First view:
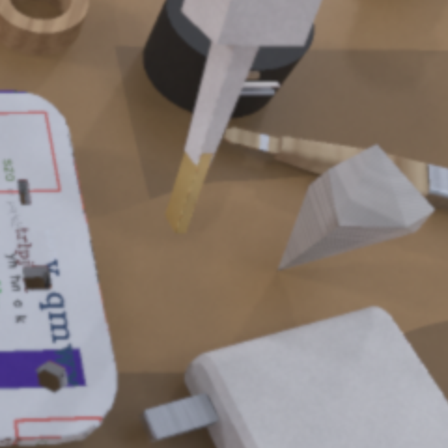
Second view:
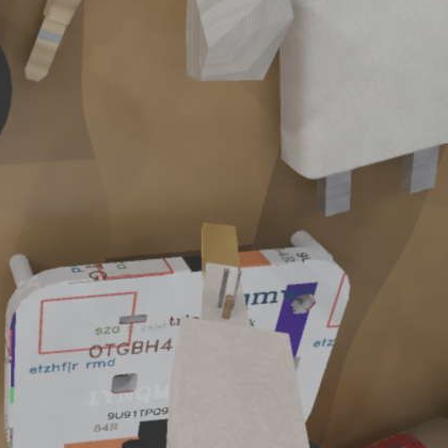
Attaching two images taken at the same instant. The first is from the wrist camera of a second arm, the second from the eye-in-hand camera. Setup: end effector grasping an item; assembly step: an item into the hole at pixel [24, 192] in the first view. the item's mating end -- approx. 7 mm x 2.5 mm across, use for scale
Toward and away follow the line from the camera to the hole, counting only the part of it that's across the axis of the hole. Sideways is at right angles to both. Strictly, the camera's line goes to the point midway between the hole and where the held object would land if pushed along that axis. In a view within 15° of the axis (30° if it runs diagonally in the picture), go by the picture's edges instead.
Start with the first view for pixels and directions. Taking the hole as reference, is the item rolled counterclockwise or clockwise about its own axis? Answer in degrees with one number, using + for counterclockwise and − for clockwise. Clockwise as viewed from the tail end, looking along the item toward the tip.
0
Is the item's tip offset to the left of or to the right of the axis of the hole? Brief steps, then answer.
Tip at (175, 224), hole at (24, 192)
Gap along the axis ≈ 7.4 mm
Pushed straight in, it lands at (163, 239)
Its miss has a component of 145.9 px right
Scale that way ≈ 4.29 px/mm
Offset = 145.9 / 4.29 = 34.0 mm
Answer: Right
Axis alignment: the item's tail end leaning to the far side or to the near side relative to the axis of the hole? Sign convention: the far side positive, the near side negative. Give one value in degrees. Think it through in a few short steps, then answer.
If it were straight, the item would be seen about 36° from end-on
It's seen about 56° from end-on
Its tail end leans 56 - 36 = 20° to the far side, so its tip points to the near side
Answer: 20
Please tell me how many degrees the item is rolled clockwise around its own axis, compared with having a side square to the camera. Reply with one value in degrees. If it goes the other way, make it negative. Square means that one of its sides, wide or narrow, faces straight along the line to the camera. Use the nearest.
-30
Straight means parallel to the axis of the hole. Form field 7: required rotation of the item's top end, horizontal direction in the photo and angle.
Right, 11°
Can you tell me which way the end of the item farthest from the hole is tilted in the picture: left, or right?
Left
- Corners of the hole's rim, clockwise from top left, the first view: (16, 179), (27, 179), (31, 204), (20, 205)
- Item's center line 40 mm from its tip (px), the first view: (229, 57)
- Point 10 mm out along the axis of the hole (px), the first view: (31, 169)
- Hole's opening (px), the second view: (132, 319)
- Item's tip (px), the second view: (218, 228)
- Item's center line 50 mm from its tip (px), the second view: (226, 376)
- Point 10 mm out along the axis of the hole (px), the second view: (146, 345)
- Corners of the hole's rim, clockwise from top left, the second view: (119, 316), (147, 314), (146, 322), (118, 324)
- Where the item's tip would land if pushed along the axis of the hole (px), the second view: (204, 212)
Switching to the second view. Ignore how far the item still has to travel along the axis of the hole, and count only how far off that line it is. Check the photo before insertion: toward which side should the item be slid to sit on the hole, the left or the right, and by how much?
The left, 28.9 mm
